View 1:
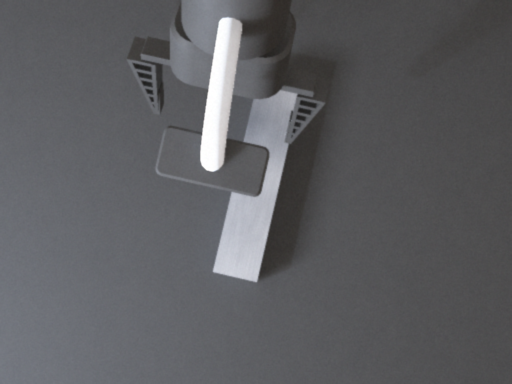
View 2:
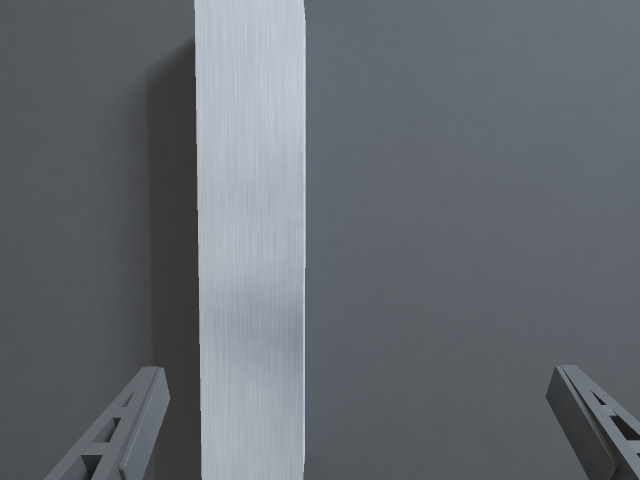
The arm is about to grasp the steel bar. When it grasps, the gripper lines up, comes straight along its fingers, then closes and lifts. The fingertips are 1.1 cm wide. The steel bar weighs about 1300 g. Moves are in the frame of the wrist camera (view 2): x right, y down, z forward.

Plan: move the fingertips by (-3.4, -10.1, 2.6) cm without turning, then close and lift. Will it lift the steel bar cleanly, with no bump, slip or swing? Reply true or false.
false

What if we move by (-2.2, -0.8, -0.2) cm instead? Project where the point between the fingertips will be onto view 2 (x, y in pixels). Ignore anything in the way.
(274, 352)

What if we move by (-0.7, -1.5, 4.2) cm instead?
(328, 302)
